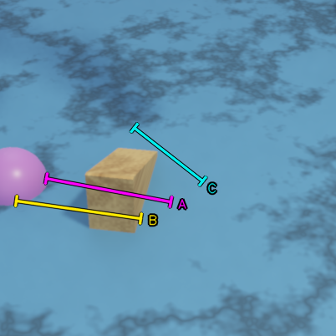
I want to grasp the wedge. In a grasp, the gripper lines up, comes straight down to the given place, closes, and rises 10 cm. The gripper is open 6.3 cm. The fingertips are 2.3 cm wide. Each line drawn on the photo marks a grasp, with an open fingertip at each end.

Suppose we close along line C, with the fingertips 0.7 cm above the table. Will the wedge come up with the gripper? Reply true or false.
false
